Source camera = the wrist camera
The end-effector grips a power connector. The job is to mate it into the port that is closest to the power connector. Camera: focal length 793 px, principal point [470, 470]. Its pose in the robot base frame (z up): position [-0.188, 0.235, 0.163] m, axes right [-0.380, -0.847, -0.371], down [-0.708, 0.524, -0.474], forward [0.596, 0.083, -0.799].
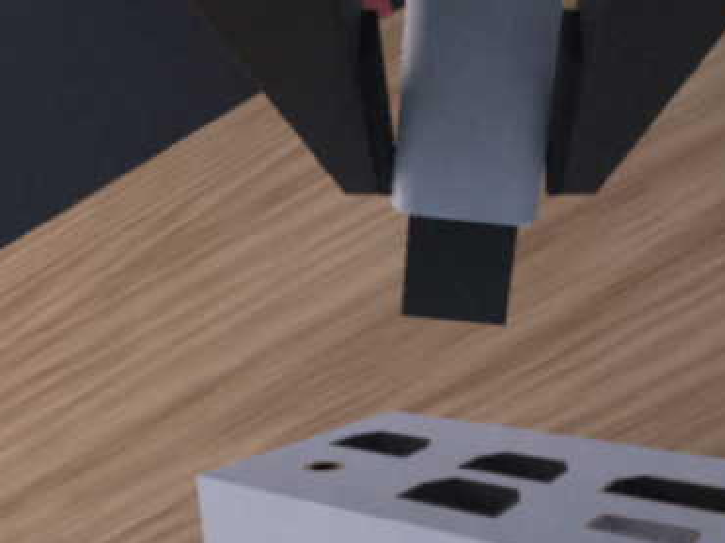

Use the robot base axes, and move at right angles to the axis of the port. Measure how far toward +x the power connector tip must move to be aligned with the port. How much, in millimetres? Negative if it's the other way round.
-1

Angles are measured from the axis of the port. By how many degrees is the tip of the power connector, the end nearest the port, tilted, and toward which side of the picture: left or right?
6.2° to the left

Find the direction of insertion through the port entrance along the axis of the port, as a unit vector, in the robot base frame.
[-0.50, 0.52, -0.69]

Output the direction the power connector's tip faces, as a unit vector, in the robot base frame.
[-0.40, 0.61, -0.69]

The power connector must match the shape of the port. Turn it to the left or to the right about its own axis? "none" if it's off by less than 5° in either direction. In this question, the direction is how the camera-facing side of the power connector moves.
left

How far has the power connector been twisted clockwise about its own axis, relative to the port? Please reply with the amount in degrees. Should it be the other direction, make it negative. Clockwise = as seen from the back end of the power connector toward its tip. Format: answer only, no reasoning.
-30.9

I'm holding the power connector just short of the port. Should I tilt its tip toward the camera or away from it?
Toward the camera.

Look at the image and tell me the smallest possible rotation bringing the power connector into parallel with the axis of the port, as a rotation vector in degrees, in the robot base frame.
[-3, 4, 5]

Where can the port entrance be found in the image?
[465, 494]

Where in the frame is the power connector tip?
[454, 314]

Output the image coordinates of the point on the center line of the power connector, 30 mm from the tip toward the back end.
[477, 82]

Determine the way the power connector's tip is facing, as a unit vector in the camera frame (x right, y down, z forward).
[-0.11, 0.92, 0.37]

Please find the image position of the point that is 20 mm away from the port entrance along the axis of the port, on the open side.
[464, 363]

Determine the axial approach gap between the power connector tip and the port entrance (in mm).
27 mm

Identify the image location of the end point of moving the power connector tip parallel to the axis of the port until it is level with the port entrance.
[455, 492]

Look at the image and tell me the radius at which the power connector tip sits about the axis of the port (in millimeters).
2 mm
